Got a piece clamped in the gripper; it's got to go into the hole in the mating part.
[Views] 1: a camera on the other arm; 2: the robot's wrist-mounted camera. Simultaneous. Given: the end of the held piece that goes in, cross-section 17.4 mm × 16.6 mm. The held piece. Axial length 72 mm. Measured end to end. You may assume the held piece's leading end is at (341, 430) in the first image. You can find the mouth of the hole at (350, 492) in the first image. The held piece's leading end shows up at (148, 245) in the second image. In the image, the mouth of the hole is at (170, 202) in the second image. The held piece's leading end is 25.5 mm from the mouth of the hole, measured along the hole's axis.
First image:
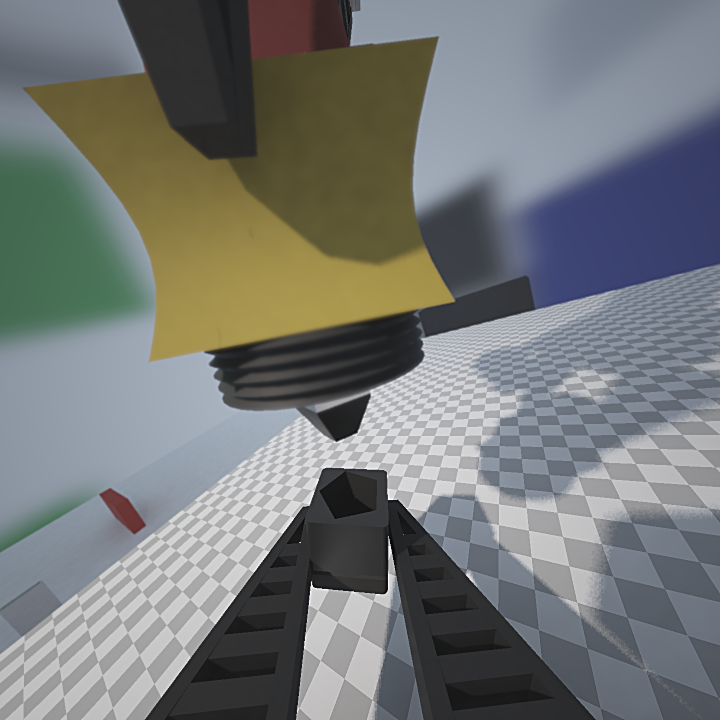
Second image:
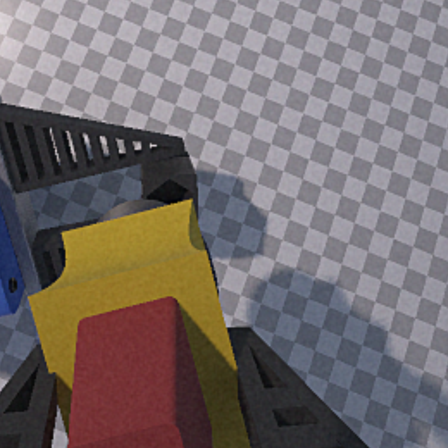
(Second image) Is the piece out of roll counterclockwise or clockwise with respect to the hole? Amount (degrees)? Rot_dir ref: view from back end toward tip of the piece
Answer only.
Counterclockwise, 12°

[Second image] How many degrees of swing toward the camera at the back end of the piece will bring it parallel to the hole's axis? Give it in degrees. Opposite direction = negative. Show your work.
Tip at (148, 245)
50 mm back along its center line: (145, 373)
If it were straight, that would be at (162, 410)
The difference has a component of 35.3 px toward the camera
At about 4.58 px/mm, that's 35.3 / 4.58 = 7.7 mm
Its back end leans asin(7.7 / 50) = 9° that way, so its tip points away from the camera
Final answer: -9
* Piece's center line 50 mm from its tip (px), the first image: (279, 166)
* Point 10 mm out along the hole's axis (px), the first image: (349, 462)
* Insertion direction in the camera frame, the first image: [0.03, 0.97, 0.25]
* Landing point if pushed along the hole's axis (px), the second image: (144, 203)
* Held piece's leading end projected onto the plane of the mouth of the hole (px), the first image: (346, 521)

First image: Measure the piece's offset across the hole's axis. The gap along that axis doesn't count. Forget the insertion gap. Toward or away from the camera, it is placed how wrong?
Too much toward the camera
